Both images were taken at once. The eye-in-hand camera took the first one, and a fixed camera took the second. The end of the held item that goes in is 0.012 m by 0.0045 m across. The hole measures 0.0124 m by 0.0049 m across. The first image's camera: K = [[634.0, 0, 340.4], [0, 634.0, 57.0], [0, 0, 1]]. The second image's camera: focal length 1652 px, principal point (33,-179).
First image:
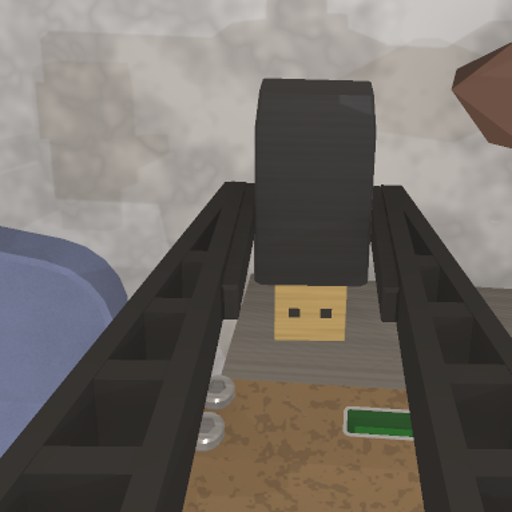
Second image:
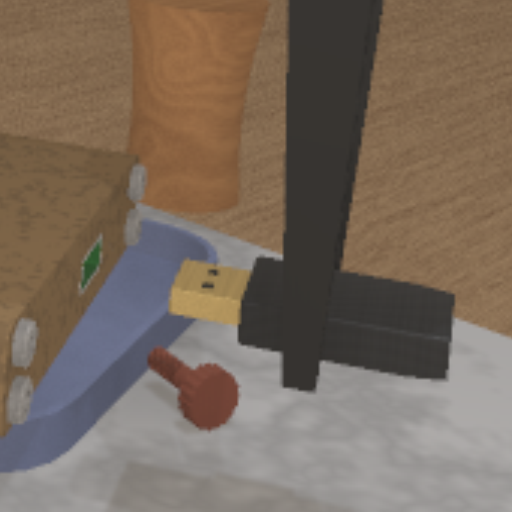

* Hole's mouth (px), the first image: (383,423)
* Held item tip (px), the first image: (309,332)
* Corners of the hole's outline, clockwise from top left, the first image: (347,409), (419,413), (421,437), (346,432)
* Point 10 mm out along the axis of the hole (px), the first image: (387,374)
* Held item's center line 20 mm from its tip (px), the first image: (312,230)
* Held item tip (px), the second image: (176,285)
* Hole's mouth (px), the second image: (91,264)
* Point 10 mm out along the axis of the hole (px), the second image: (151,275)
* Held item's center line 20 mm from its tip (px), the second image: (295,307)
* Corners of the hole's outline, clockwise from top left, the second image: (101,236), (98,265), (80,292), (83,262)
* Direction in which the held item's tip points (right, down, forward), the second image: [-0.96, -0.11, 0.26]
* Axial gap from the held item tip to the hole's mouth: 12 mm
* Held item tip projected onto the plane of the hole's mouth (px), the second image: (107,272)
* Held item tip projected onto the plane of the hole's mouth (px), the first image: (308,389)

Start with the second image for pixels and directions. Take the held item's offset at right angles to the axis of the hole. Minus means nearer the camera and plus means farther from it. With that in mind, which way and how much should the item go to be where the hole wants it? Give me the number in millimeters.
-15 mm

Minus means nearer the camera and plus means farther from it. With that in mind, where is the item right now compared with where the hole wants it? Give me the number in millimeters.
+15 mm

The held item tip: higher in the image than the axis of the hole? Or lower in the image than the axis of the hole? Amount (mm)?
1 mm lower

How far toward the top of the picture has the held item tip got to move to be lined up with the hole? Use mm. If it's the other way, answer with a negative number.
1

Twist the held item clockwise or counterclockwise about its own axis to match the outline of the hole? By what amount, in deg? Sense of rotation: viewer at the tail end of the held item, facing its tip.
4.0° clockwise

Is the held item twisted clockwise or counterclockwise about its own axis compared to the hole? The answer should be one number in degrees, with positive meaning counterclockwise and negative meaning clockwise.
4.0
